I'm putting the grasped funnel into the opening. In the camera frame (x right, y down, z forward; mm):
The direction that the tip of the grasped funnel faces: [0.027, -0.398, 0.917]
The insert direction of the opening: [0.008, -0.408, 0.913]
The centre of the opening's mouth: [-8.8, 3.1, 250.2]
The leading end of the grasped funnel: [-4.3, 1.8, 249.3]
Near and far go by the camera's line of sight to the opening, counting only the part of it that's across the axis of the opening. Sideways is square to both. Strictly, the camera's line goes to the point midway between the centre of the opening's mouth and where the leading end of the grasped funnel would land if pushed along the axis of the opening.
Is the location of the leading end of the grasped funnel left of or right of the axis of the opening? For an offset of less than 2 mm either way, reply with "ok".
Right

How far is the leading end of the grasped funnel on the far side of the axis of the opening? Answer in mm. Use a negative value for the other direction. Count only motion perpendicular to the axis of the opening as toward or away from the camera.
-1.9

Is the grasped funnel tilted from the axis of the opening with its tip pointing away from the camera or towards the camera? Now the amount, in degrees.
Away, 1°

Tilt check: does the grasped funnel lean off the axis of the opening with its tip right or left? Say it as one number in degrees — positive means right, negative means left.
1
